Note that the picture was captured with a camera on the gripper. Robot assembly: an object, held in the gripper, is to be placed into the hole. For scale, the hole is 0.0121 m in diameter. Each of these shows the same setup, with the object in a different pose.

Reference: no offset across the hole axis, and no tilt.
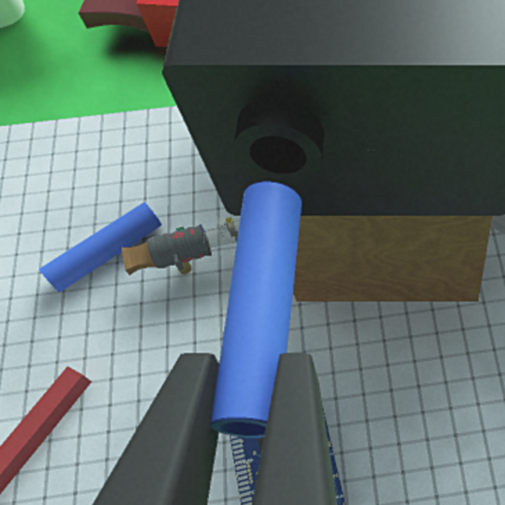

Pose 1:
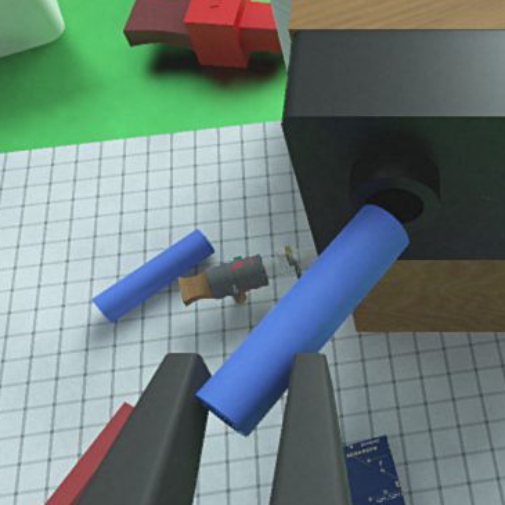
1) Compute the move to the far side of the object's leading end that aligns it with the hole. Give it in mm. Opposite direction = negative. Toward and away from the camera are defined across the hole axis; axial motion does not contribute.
-2.0
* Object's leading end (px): (385, 226)

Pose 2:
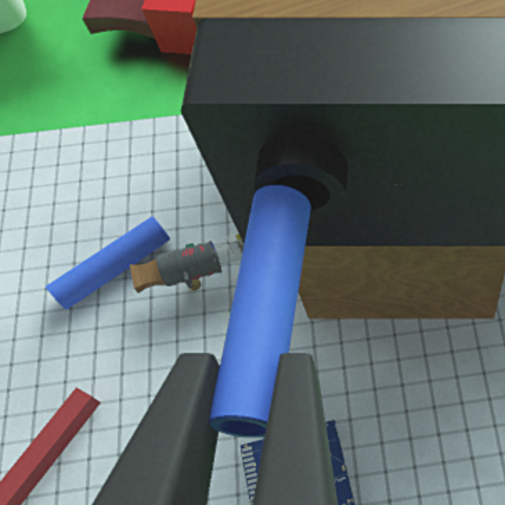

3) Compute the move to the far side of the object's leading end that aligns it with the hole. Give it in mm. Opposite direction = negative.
-3.3
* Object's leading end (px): (282, 203)

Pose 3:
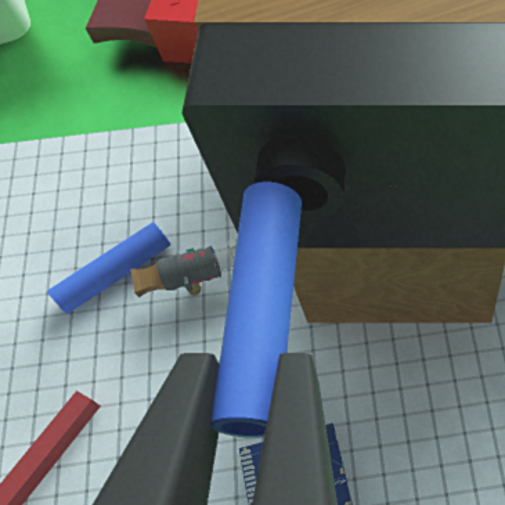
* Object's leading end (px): (272, 200)
